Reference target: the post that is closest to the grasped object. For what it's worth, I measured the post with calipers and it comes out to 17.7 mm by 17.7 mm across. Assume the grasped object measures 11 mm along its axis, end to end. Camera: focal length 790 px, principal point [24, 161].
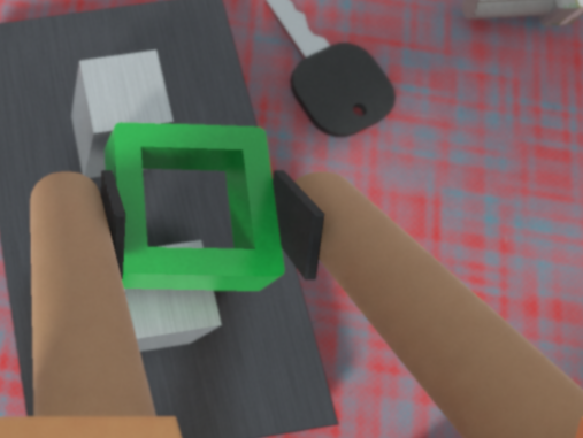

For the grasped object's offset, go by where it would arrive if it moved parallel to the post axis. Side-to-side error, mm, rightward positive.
2.9 mm
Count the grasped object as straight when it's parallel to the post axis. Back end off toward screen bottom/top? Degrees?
Toward screen top, 4°
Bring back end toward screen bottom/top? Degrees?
Toward screen bottom, 4°
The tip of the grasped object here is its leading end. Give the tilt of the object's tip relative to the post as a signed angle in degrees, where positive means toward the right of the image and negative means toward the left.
-5°
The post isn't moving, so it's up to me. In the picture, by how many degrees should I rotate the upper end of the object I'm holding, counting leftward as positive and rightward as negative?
5°
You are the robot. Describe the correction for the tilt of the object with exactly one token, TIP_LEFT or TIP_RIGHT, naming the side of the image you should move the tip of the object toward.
TIP_RIGHT
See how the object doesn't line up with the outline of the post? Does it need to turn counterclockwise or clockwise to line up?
counterclockwise
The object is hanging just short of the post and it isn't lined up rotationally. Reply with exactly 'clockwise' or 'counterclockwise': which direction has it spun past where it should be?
clockwise
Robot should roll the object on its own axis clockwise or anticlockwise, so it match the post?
anticlockwise
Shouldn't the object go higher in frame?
No
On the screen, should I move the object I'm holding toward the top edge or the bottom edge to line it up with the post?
bottom
